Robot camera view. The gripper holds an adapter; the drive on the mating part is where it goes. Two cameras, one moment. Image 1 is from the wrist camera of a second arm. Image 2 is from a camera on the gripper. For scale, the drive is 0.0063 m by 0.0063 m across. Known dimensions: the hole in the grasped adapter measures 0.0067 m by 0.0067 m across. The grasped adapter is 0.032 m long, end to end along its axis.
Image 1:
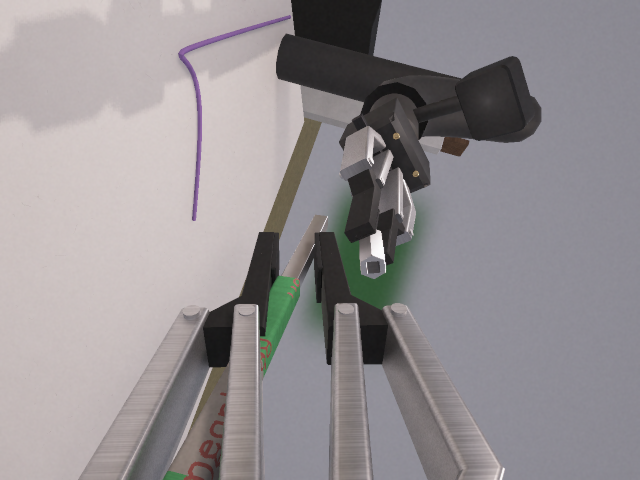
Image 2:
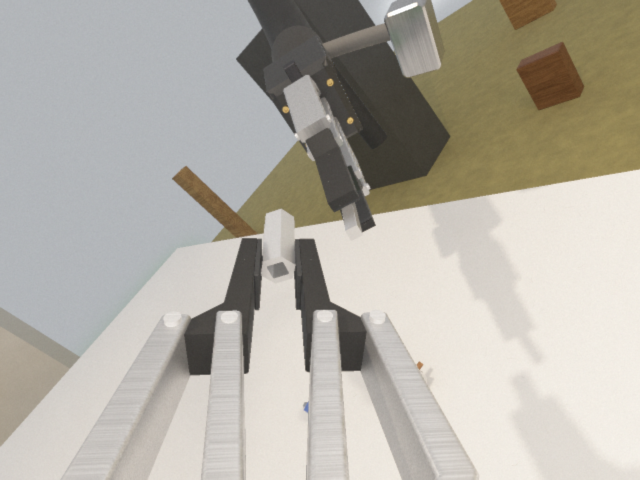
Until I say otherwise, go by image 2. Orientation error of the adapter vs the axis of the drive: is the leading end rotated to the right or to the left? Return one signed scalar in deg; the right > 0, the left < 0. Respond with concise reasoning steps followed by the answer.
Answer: Leading end at (279, 221)
30 mm back along its center line: (278, 266)
If it were straight, that would be at (273, 257)
The difference has a component of 3.1 px to the right
At about 2.64 px/mm, that's 3.1 / 2.64 = 1.2 mm
Its back end leans asin(1.2 / 30) = 2° that way, so its leading end points to the left
=> -2
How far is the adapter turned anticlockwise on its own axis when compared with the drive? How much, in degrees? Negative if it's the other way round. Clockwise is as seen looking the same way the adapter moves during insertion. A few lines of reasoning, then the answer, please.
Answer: Across its leading end, its midline runs from (265, 226) to (293, 216)
Matched to the drive, that would run from (266, 227) to (292, 214)
So it's rolled about 10° clockwise
=> -10
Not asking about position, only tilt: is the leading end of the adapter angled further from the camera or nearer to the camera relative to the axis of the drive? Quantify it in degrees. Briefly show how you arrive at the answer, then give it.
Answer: If it were straight, the adapter would be seen about 27° from end-on
It's seen about 35° from end-on
Its back end leans 35 - 27 = 8° further from the camera, so its leading end points nearer to the camera
=> Nearer, 8°
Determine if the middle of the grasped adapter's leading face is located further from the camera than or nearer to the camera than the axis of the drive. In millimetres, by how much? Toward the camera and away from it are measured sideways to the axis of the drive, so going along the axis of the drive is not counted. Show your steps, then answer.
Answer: Image 2: leading end at (279, 221), drive at (354, 233)
Image 1: leading end at (372, 267), drive at (321, 221)
Let g be the gap along the axis, d the offset away from image 2's camera, and s the offset to the right in image 2
s ≈ -33.9 mm
In image 2 it looks -11.7 mm out along the axis: 0.49 g + 0.86 d + 0.16 s = -11.7
In image 1 it looks -8.7 mm out along the axis: 0.49 g - 0.66 d + 0.57 s = -8.7
Solving: g = 6.7 mm, d = -11.1 mm
=> Nearer, 11.1 mm
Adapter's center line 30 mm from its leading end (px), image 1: (370, 239)
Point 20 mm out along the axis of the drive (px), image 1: (329, 204)
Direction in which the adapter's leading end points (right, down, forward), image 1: [-0.07, 0.46, -0.88]
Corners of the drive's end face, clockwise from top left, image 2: (345, 230), (357, 224), (363, 235), (351, 241)
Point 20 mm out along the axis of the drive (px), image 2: (358, 255)
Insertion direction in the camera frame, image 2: [-0.02, -0.50, 0.87]
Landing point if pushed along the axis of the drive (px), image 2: (280, 215)
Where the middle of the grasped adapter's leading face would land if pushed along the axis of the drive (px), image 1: (371, 274)
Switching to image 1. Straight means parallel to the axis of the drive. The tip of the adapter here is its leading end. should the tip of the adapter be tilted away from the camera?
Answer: yes
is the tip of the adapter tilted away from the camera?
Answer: no
